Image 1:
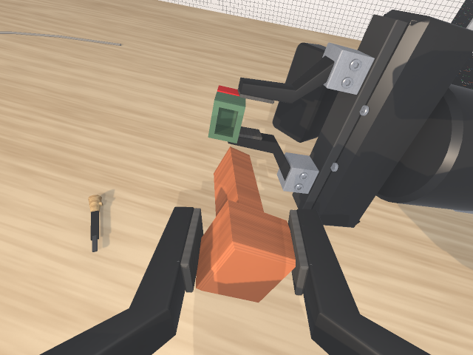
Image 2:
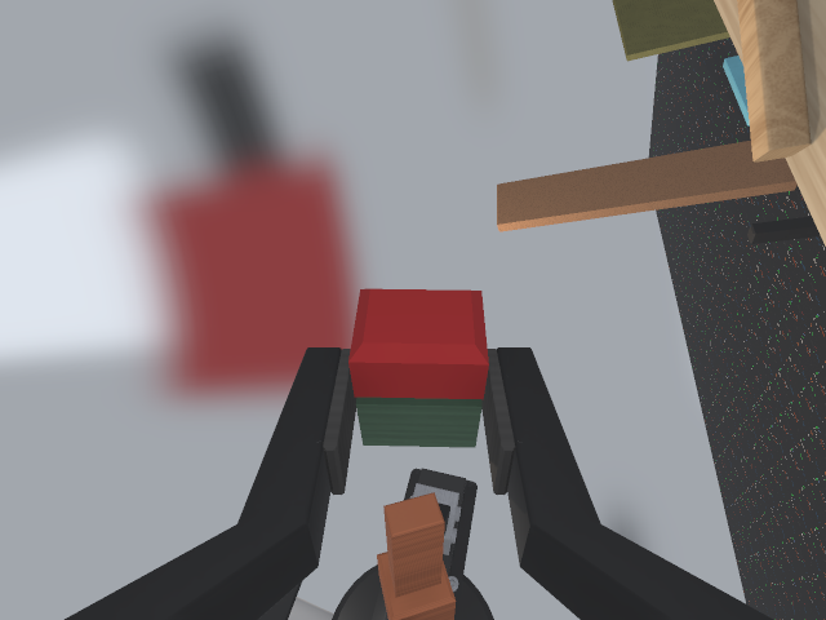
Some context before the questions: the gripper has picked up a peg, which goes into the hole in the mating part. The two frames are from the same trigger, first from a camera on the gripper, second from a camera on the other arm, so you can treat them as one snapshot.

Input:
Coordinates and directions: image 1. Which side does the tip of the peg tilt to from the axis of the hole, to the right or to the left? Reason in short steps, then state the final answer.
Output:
Tip at (231, 163)
30 mm back along its center line: (240, 227)
If it were straight, that would be at (225, 225)
The difference has a component of 15.8 px to the right
At about 3.87 px/mm, that's 15.8 / 3.87 = 4.1 mm
Its tail end leans asin(4.1 / 30) = 8° that way, so its tip points to the left
Final answer: left
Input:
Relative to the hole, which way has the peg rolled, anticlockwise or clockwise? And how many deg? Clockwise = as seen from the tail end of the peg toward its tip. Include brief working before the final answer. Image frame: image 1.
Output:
Across its tip, its midline runs from (222, 159) to (239, 166)
Matched to the hole, that would run from (221, 162) to (240, 164)
So it's rolled about 18° clockwise
Final answer: 18 deg clockwise
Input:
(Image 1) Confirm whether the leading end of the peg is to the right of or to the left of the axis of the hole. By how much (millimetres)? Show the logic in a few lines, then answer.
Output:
Tip at (231, 163), hole at (226, 122)
Gap along the axis ≈ 35.5 mm
Pushed straight in, it lands at (235, 121)
Its miss has a component of 9.0 px to the right
Scale that way ≈ 2.2 px/mm
Offset = 9.0 / 2.2 = 4.1 mm
Final answer: 4.1 mm right
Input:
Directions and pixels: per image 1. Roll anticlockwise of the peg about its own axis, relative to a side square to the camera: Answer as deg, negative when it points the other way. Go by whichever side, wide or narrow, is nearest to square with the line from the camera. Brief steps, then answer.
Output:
Across its tip, its midline runs from (222, 159) to (239, 166)
Square to the camera, that would run from (221, 164) to (240, 162)
So it's rolled about 36° clockwise
Final answer: -36
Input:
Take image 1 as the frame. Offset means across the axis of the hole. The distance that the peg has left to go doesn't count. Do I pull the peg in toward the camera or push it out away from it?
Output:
Push it out away from the camera, 1.1 mm.
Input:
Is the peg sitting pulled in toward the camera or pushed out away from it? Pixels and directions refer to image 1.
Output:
Pulled in toward the camera, 1.1 mm.
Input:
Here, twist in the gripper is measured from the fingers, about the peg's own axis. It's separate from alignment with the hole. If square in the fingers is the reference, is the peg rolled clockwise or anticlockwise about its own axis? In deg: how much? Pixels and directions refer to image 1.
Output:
30 deg clockwise
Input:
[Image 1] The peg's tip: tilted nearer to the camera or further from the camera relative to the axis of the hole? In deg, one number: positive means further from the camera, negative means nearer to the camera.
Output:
-1
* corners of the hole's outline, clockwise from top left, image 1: (219, 107), (238, 111), (232, 137), (214, 133)
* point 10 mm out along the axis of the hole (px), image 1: (224, 132)
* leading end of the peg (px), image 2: (413, 512)
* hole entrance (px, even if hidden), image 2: (420, 409)
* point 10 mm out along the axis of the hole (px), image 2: (420, 438)
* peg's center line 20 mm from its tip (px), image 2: (414, 555)
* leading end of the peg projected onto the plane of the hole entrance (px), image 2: (411, 430)
